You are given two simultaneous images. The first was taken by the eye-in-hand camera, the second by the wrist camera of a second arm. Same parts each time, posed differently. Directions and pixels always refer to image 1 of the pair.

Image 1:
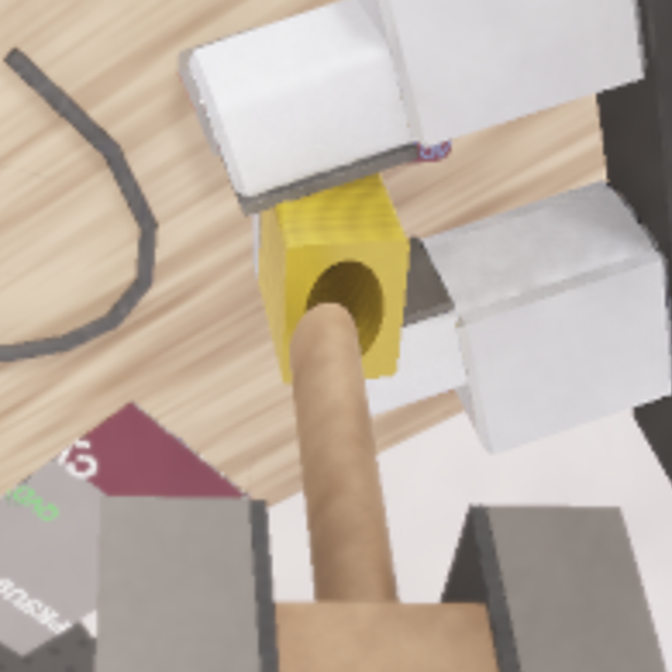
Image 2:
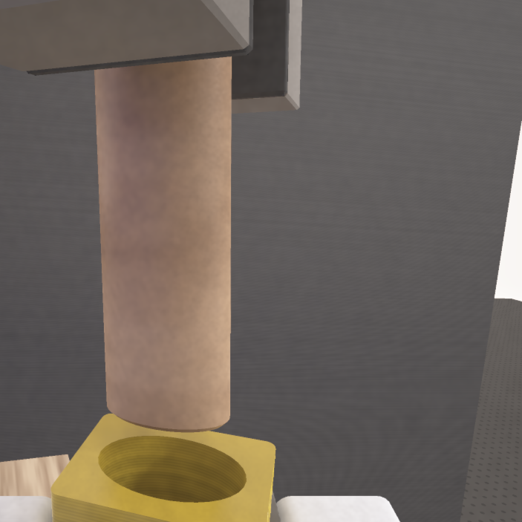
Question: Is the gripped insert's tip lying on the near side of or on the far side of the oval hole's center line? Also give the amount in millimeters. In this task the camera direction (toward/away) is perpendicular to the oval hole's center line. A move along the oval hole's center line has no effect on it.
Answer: 0 mm
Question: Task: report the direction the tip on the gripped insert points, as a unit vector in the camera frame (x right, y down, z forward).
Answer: [0.01, -0.73, 0.68]

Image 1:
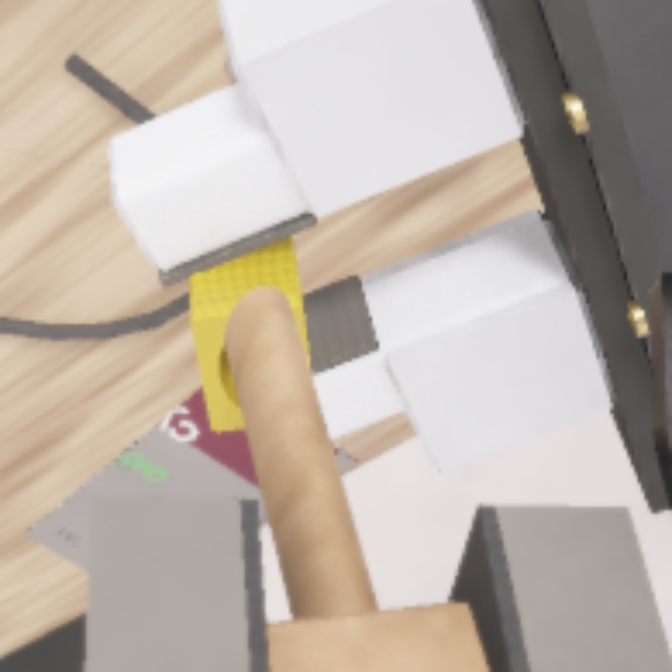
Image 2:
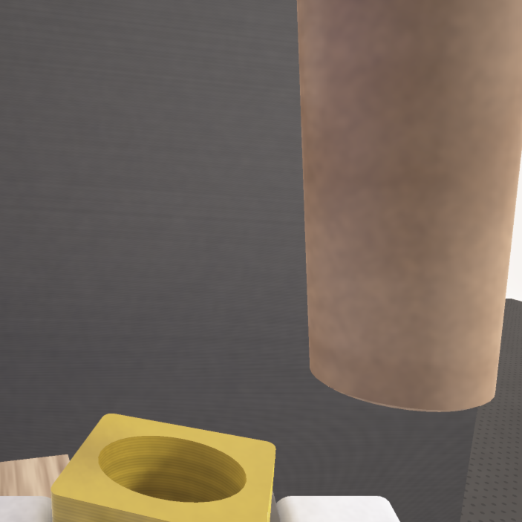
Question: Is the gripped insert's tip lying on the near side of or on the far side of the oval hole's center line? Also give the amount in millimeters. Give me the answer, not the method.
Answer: 18 mm to the near side
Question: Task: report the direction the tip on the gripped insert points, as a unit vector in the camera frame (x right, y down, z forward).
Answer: [-0.13, -0.78, 0.61]
